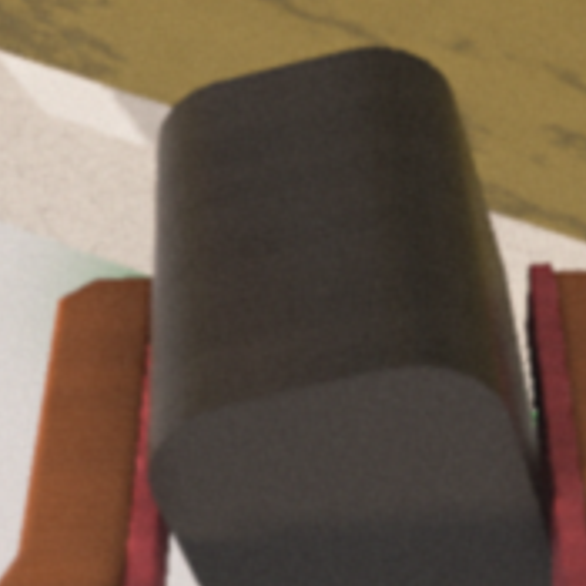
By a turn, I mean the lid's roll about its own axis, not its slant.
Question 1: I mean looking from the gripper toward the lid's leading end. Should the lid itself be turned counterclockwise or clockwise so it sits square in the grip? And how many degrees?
Clockwise, 14°

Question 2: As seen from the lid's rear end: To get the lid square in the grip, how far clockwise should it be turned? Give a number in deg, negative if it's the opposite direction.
14
